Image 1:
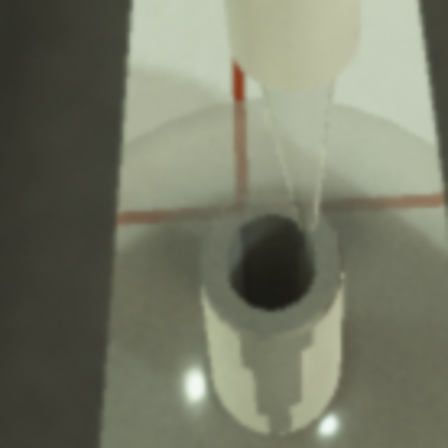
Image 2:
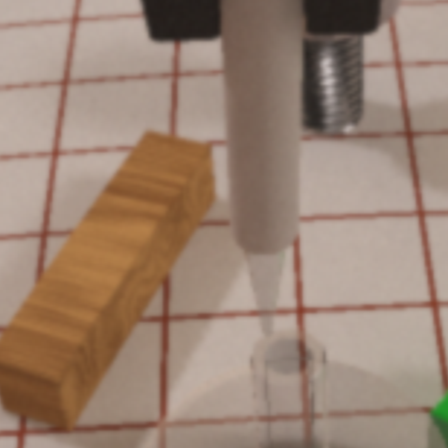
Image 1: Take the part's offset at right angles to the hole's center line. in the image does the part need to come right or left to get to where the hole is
left

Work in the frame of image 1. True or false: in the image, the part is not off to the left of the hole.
True

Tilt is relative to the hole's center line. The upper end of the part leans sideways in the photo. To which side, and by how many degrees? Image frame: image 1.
Left, 1.8°

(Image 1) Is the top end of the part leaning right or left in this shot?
Left.

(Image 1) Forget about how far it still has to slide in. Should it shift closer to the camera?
Yes

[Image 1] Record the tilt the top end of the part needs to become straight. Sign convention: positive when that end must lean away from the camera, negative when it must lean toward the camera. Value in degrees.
-8.9°
